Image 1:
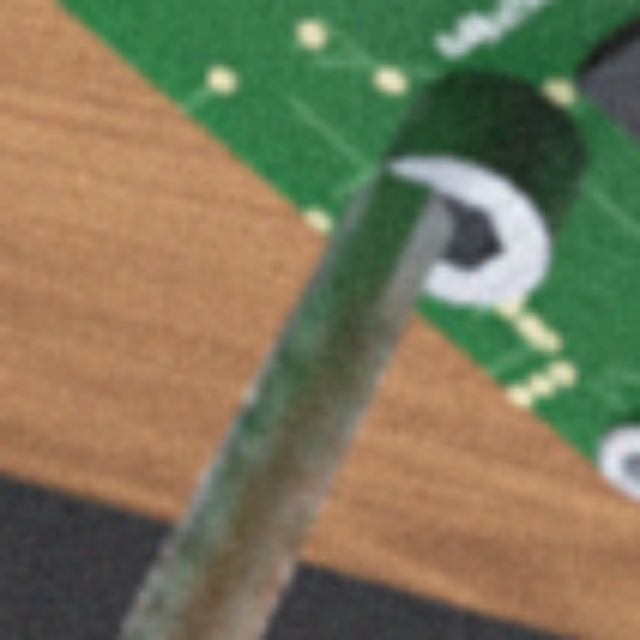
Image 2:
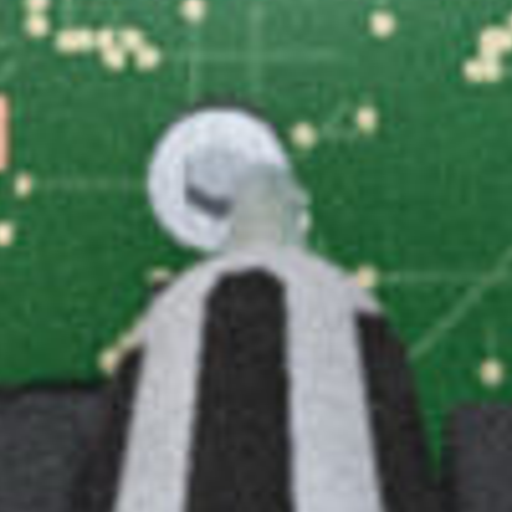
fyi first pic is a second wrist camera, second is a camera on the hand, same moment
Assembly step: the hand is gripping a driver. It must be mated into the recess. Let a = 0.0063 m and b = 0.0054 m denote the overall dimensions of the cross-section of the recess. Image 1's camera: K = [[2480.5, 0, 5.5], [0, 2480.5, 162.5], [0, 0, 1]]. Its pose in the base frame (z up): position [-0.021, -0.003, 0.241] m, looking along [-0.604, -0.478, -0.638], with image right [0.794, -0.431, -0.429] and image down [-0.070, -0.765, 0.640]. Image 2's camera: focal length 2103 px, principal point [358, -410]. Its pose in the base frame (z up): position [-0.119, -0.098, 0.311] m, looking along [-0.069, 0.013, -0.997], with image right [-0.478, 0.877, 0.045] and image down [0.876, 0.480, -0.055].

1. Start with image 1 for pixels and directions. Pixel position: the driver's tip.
[406, 204]
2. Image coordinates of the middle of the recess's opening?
[453, 232]
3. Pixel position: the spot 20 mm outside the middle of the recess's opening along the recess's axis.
[328, 493]
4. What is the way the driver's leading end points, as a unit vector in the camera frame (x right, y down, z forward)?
[0.43, -0.64, 0.64]
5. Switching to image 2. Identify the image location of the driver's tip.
[264, 196]
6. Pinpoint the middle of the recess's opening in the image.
[218, 180]
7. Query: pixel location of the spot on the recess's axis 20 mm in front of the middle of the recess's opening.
[212, 246]
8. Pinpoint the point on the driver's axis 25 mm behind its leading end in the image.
[264, 285]
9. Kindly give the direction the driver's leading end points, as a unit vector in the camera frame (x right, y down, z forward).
[-0.04, 0.05, 1.00]
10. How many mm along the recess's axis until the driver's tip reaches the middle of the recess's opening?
2 mm
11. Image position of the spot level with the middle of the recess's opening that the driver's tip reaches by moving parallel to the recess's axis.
[264, 191]
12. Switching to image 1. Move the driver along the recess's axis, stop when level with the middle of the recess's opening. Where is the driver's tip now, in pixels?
[415, 185]
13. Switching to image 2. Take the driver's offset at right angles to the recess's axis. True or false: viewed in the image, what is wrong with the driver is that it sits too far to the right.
True
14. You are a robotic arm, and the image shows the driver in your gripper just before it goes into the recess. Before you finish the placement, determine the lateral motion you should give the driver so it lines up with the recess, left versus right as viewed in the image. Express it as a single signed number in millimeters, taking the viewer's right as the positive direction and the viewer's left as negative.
-4 mm
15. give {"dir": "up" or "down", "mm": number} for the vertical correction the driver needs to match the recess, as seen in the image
{"dir": "up", "mm": 1}
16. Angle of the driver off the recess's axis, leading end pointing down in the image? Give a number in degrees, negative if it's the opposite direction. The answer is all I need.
0
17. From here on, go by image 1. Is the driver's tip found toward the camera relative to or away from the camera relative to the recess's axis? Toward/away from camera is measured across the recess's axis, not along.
Toward
